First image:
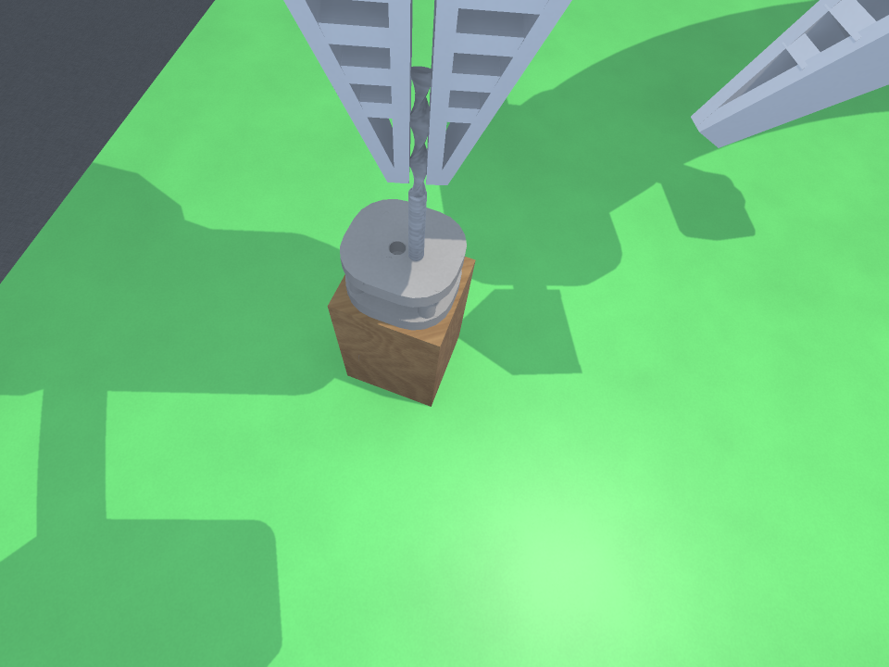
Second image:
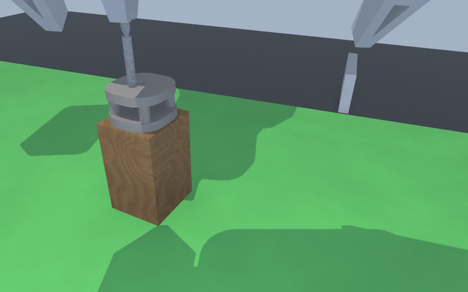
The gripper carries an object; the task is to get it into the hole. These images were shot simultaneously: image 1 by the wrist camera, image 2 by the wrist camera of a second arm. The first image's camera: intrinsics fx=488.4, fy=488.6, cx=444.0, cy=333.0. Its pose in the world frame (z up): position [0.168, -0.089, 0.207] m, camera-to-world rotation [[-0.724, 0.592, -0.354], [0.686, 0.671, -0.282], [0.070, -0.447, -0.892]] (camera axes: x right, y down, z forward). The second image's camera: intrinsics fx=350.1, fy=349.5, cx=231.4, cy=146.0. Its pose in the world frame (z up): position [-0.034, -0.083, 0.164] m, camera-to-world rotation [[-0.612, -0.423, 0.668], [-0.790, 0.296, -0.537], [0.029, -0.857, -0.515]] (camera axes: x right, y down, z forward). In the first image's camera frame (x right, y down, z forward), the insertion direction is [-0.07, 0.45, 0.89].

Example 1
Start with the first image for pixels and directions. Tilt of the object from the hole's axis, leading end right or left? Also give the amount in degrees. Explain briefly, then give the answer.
Leading end at (416, 255)
50 mm back along its center line: (420, 79)
If it were straight, that would be at (421, 79)
The difference has a component of 1.0 px left
At about 5.99 px/mm, that's 1.0 / 5.99 = 0.2 mm
Its top leans asin(0.2 / 50) = 0° that way
Answer: 0 degrees
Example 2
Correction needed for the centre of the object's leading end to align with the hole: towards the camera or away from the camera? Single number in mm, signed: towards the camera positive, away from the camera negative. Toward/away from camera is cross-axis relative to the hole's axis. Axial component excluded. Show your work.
The first image: leading end at (416, 255), hole at (397, 247)
The second image: leading end at (132, 86), hole at (140, 82)
Let g be the gap along the axis, d the offset away from the first image's camera, and s the offset to the right in the first image
s ≈ 4.8 mm
In the first image it looks -2.1 mm out along the axis: 0.59 g + 0.8 d - 0.03 s = -2.1
In the second image it looks -1.2 mm out along the axis: 0.94 g - 0.11 d - 0.33 s = -1.2
Solving: g = 0.1 mm, d = -2.5 mm
Answer: -2.5
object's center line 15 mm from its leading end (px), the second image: (128, 54)
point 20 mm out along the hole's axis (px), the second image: (136, 41)
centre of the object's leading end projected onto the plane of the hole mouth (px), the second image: (132, 86)
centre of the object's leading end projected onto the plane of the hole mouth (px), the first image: (416, 255)
